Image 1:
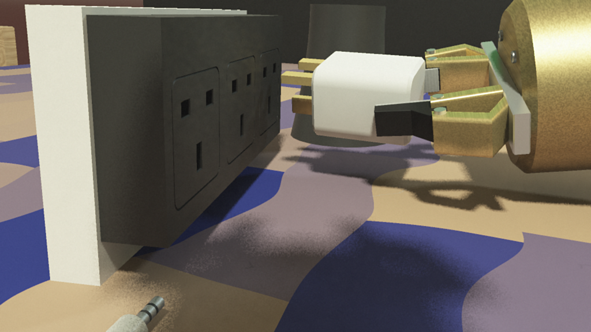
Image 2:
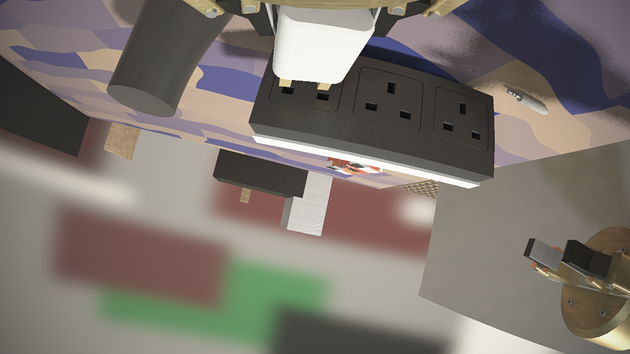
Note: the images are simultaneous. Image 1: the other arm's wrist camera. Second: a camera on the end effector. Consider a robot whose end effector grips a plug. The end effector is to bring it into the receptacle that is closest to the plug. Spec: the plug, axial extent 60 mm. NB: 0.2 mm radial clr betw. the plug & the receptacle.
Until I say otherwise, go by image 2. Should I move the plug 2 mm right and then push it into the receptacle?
No. Swing the plug's rear end 12° left and 3° farther from the camera, pivoting on its tip. Twist it 12° clockwise, as seen from its rear end. Then make that move, and slide it straight in.
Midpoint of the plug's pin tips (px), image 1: (292, 89)
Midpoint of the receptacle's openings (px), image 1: (269, 90)
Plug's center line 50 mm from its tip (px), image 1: (394, 99)
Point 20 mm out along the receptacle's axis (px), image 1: (310, 92)
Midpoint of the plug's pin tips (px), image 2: (304, 71)
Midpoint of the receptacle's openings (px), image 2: (308, 80)
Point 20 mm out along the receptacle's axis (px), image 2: (307, 62)
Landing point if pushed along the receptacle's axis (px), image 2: (304, 80)
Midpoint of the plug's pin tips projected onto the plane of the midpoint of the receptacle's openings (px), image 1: (270, 87)
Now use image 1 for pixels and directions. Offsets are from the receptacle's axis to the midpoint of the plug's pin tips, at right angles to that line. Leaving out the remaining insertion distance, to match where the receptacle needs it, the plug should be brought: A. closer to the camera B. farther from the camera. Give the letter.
A
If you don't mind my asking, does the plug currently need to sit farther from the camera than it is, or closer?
closer
